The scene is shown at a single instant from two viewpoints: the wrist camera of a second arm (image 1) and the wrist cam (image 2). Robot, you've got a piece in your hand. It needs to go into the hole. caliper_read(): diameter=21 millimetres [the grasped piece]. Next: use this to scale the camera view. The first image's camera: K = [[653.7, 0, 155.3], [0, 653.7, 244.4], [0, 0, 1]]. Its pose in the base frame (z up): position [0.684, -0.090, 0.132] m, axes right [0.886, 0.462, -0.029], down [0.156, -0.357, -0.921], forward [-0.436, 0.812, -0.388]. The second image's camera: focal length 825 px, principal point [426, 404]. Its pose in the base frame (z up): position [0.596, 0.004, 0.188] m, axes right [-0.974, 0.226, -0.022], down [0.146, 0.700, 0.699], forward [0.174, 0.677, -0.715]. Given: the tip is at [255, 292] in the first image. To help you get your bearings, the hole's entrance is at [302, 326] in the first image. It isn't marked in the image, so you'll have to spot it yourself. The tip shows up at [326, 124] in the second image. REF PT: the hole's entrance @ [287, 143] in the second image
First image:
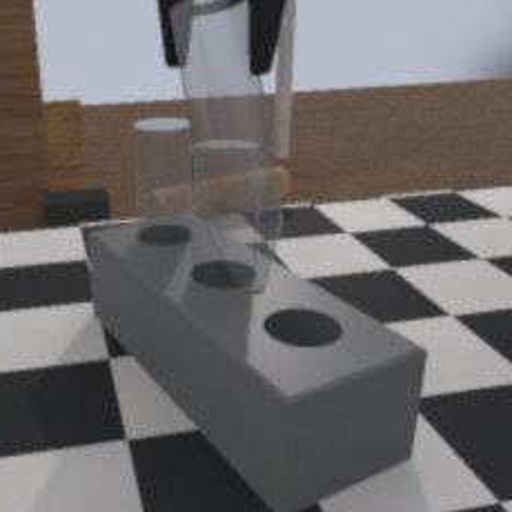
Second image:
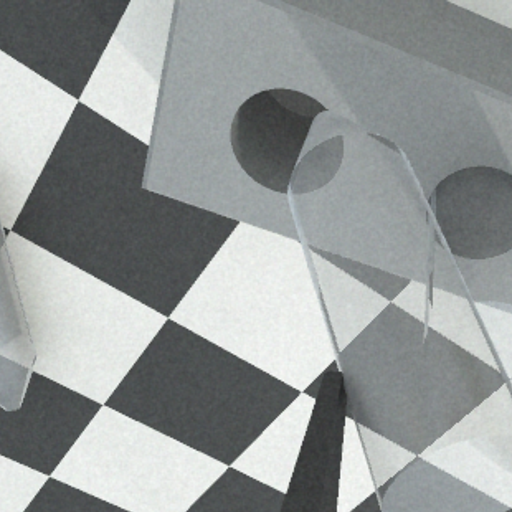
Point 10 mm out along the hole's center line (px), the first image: [304, 295]
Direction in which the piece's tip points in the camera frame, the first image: [0.17, 0.98, 0.08]
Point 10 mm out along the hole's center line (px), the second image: [279, 169]
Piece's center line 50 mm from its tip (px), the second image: [401, 322]
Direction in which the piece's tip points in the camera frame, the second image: [-0.28, -0.76, 0.58]
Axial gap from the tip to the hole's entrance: 12.0 mm
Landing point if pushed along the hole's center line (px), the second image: [333, 95]
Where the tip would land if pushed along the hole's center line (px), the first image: [253, 330]
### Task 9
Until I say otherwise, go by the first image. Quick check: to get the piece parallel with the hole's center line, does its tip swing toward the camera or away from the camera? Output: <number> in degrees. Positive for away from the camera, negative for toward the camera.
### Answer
16
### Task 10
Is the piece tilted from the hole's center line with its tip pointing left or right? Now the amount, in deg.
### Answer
Right, 11°
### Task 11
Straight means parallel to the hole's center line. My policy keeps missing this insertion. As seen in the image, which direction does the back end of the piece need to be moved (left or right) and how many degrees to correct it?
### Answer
Right, 11 degrees
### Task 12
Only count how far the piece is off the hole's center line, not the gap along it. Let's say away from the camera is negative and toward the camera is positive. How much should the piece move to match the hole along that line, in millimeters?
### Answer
-3.8 mm
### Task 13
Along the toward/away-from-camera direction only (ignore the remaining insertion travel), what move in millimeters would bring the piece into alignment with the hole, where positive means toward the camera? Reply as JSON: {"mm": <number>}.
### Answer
{"mm": -3.8}
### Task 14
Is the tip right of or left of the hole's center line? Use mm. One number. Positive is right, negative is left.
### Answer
-13.5
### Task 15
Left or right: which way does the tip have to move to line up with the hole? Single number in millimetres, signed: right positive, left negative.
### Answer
13.5
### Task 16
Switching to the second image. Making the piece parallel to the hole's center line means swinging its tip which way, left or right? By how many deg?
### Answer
Right, 20°
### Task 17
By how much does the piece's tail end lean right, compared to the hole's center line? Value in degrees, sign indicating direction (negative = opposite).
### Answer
20
